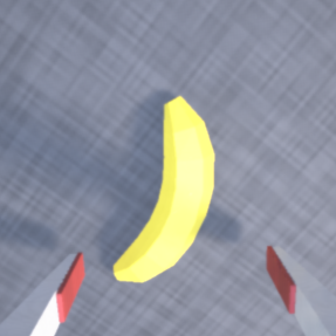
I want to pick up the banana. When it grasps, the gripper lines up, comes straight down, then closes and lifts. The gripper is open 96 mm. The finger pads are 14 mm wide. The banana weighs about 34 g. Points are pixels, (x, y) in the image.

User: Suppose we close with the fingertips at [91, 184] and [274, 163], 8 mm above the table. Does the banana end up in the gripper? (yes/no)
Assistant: yes
